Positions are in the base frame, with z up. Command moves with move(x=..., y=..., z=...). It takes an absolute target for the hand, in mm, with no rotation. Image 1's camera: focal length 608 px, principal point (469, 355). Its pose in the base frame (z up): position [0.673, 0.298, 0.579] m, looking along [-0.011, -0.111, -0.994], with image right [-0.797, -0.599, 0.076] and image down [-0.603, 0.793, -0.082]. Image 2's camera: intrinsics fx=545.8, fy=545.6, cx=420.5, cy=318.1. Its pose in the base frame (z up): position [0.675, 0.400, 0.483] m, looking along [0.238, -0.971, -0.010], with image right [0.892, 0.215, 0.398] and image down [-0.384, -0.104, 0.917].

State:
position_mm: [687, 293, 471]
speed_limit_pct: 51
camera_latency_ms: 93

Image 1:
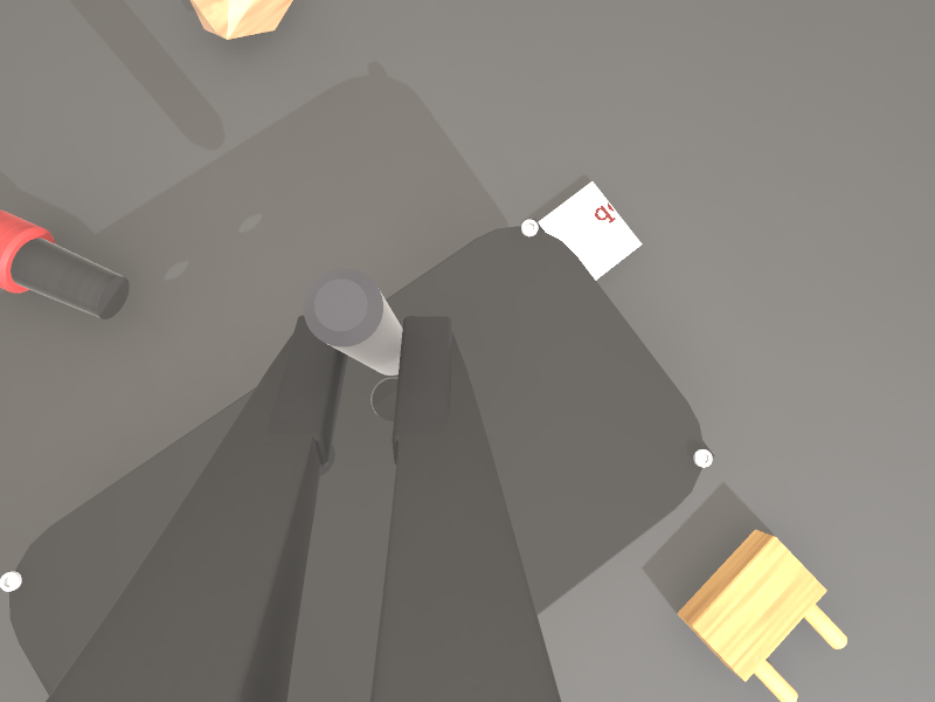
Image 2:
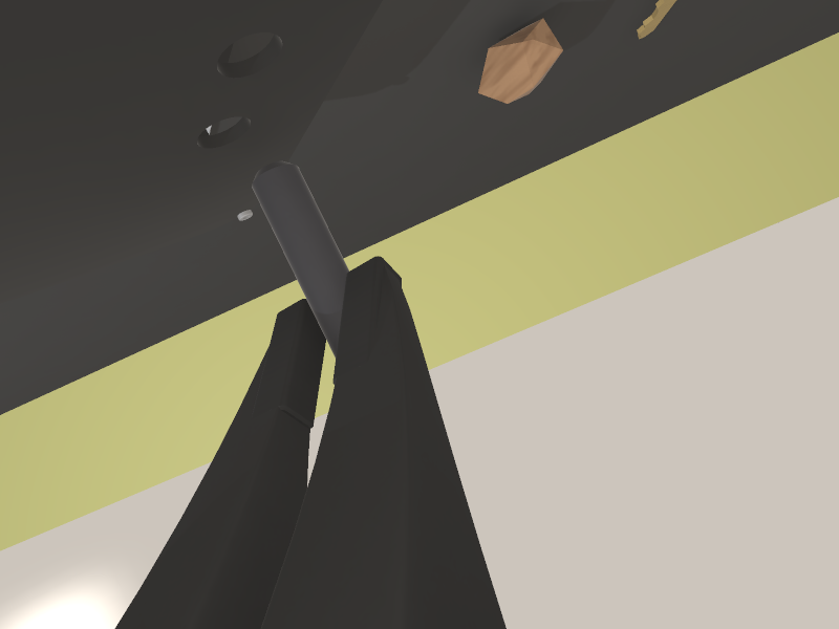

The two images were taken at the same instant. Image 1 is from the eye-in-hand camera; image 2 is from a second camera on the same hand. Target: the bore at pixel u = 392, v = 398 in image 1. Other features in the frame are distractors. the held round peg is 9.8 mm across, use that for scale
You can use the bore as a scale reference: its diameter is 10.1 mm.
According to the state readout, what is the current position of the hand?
[687, 293, 471]
